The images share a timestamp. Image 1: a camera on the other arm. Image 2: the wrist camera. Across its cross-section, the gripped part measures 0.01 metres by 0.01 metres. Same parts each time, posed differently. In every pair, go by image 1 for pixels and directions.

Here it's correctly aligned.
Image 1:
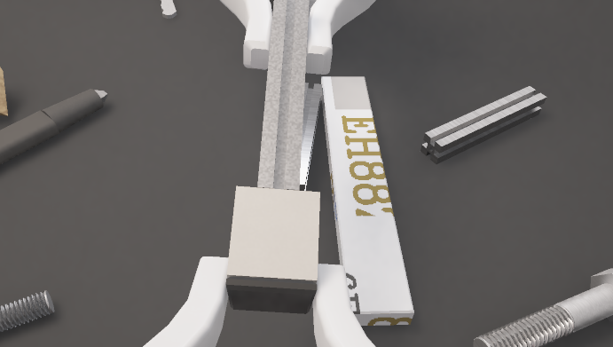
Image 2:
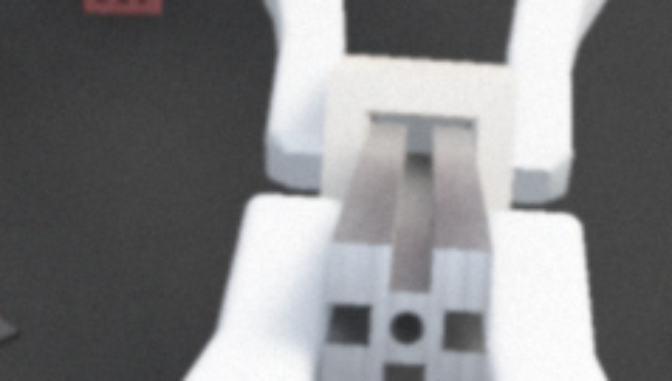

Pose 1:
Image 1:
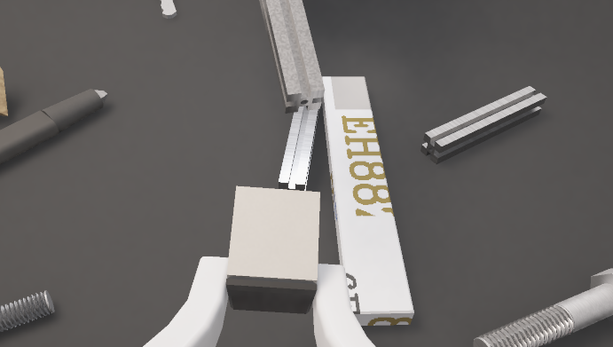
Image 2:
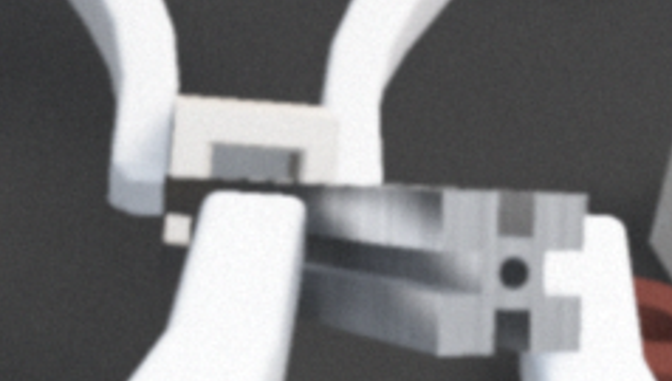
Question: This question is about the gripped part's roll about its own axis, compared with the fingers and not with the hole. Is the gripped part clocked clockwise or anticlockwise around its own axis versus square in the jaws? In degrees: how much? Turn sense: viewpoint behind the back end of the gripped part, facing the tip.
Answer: anticlockwise, 2°

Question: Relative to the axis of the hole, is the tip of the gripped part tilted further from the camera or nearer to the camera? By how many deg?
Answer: further, 6°

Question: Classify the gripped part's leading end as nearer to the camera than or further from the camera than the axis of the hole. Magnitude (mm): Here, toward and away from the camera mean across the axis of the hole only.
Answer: further, 0.3 mm

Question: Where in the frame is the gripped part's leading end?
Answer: [304, 102]

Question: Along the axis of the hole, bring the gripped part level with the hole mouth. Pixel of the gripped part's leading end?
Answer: [299, 208]

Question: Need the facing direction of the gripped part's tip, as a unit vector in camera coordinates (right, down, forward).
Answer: [0.21, 0.93, -0.29]

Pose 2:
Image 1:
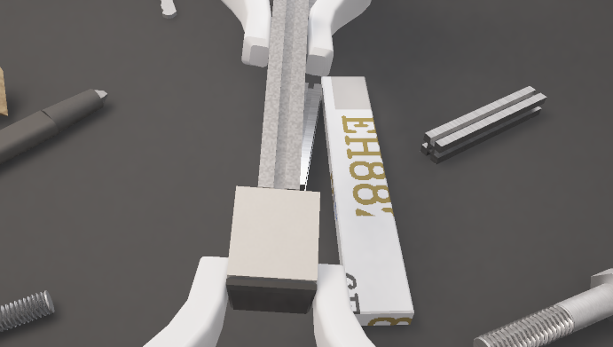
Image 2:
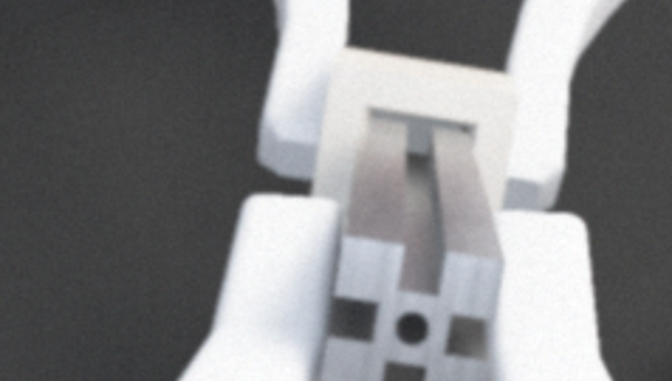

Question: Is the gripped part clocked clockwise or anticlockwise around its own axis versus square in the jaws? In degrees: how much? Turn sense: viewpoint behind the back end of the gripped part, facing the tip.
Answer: clockwise, 6°

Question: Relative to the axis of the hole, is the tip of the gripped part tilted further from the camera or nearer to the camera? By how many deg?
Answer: 0°

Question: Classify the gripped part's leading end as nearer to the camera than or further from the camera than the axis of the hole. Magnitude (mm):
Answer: nearer, 0.1 mm

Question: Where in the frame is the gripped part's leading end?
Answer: [278, 197]

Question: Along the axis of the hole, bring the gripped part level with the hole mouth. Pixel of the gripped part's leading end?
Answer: [277, 206]

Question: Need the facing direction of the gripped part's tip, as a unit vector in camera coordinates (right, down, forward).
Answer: [-0.04, 0.91, -0.41]

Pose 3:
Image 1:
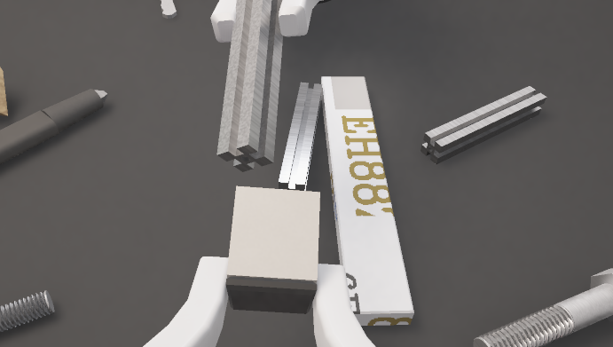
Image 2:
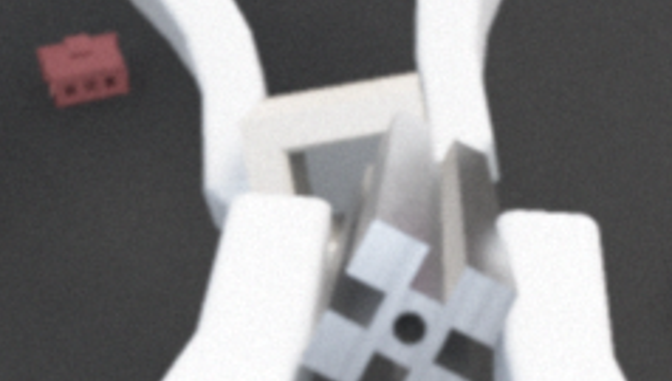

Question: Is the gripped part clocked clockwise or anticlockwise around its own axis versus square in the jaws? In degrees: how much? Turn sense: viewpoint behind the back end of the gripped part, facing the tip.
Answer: clockwise, 24°

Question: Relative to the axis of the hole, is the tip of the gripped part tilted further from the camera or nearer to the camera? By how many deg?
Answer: 0°

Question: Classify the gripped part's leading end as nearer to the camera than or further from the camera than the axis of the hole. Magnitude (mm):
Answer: nearer, 1.9 mm

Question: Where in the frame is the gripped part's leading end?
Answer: [245, 159]

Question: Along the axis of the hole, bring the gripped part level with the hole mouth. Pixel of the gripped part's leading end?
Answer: [241, 200]

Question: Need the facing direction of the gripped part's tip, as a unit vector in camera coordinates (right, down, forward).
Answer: [-0.04, 0.91, -0.41]

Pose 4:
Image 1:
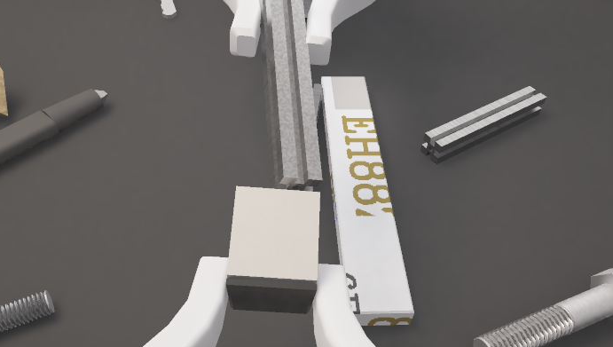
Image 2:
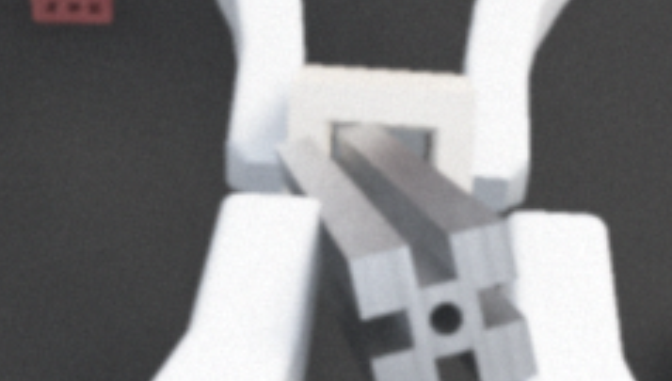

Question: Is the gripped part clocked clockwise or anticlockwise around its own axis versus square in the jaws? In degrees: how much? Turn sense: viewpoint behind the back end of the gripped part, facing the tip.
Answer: anticlockwise, 16°

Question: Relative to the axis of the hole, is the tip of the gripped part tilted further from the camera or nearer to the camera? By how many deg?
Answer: further, 1°

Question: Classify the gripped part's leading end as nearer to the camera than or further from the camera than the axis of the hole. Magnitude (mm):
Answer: nearer, 0.3 mm

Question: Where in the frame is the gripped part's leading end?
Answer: [296, 187]

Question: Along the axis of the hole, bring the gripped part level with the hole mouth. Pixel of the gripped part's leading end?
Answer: [295, 207]

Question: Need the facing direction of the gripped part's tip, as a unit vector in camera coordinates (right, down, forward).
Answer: [0.08, 0.92, -0.38]

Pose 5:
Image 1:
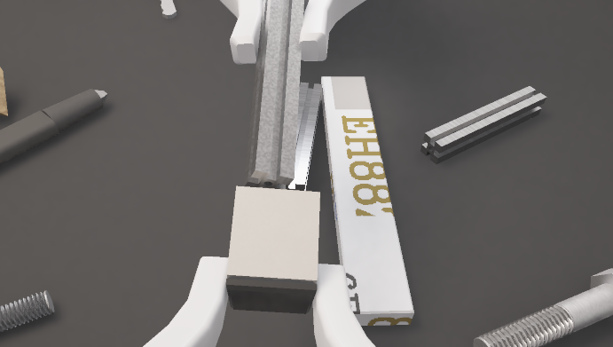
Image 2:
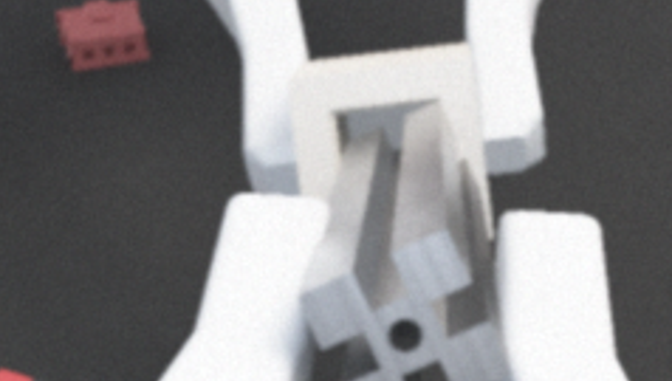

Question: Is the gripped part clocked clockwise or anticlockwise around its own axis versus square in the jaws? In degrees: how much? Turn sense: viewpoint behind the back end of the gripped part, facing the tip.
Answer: anticlockwise, 28°

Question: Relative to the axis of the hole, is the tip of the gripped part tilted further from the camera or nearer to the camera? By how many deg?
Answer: nearer, 1°

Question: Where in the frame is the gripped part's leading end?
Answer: [268, 183]

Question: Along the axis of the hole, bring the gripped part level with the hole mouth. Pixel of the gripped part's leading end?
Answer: [266, 206]

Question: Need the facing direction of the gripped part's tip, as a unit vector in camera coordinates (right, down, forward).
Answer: [-0.04, 0.90, -0.43]
